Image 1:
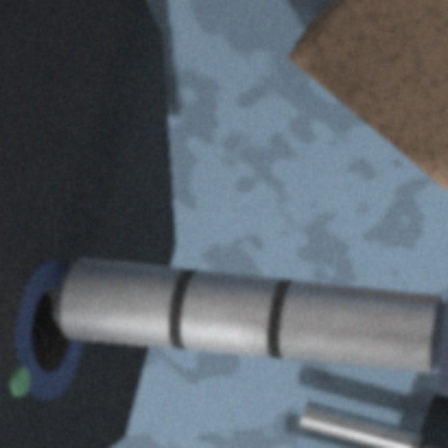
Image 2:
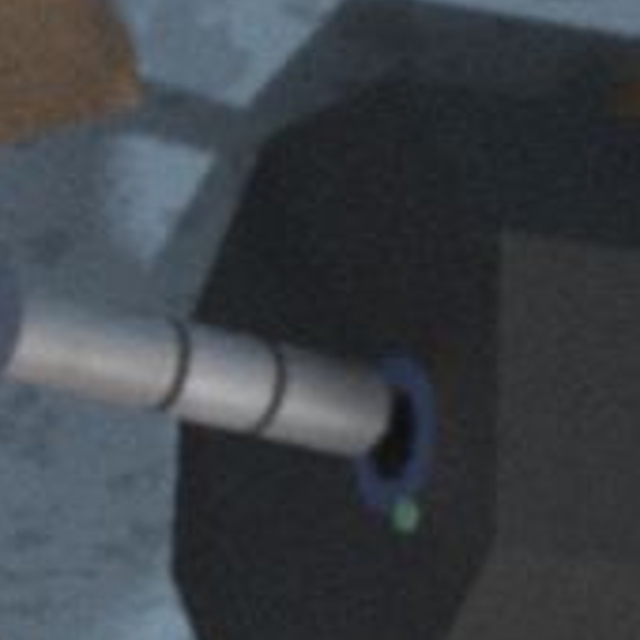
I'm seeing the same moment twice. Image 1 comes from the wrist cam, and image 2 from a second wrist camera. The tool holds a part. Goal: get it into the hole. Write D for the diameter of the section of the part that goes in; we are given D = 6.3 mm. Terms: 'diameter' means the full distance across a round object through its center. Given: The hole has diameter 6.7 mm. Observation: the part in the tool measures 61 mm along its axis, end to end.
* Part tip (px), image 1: [65, 296]
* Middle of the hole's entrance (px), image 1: [51, 329]
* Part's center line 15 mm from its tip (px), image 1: [258, 316]
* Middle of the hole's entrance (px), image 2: [392, 434]
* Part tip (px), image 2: [370, 412]
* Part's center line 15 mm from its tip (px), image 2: [184, 370]
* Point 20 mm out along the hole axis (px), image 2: [120, 397]
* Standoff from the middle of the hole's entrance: 0.4 mm
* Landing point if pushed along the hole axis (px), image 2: [376, 412]
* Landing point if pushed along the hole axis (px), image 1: [59, 296]
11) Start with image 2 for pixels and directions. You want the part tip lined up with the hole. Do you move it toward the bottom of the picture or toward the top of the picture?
Down
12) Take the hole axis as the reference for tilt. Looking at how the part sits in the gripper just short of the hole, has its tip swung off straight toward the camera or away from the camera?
Its tip has swung 6° away from the camera.
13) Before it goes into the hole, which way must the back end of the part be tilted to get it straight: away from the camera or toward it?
The back end must be tilted 6° away from the camera.
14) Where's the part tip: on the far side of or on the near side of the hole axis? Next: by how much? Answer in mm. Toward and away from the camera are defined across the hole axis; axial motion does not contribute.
2.5 mm to the far side
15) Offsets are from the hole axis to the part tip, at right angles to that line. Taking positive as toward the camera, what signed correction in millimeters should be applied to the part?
+2.5 mm
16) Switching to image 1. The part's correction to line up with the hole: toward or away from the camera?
Toward
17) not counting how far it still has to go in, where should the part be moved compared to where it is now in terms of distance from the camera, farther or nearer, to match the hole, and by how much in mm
nearer, 1.1 mm
